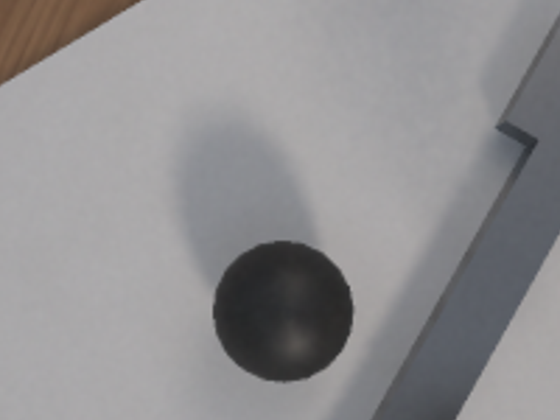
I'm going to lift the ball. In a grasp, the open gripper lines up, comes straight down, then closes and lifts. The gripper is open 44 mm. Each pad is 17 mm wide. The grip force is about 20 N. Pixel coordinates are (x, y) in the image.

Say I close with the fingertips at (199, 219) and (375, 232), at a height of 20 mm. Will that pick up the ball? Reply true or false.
false
